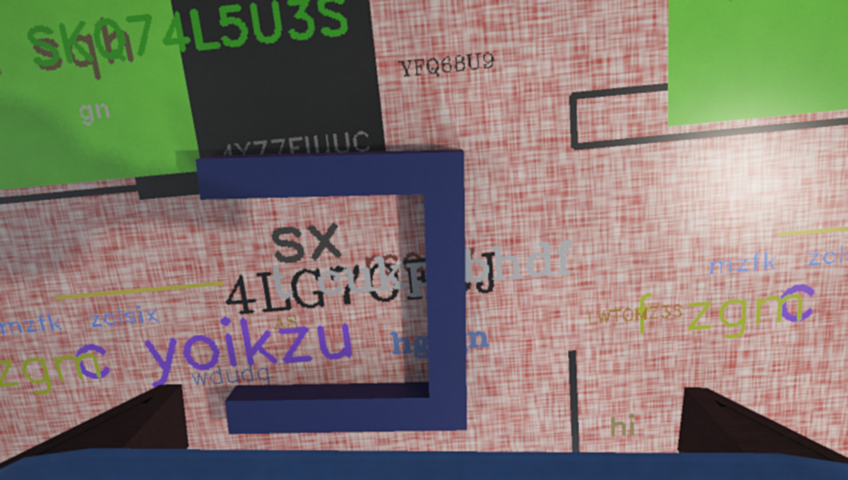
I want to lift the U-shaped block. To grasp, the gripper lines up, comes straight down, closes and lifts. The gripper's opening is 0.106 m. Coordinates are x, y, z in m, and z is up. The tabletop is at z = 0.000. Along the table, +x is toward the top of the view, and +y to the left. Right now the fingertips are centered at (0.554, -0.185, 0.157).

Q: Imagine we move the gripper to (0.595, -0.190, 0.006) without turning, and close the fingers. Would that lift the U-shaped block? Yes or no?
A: No
